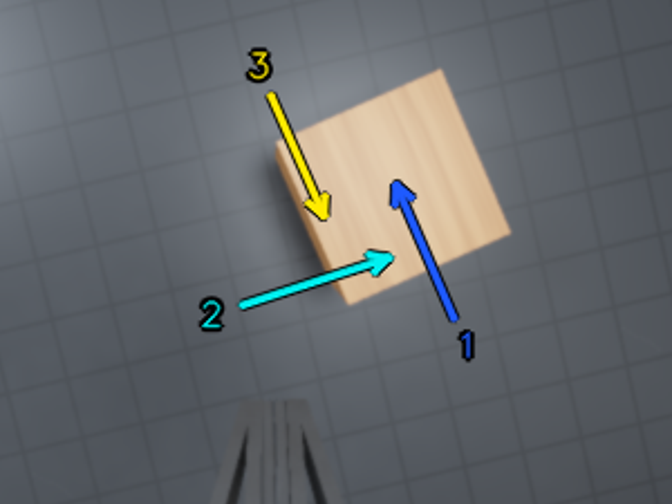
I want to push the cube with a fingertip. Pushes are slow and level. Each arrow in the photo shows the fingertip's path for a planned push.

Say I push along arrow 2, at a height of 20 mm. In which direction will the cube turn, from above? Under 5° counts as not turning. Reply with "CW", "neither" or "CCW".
CCW
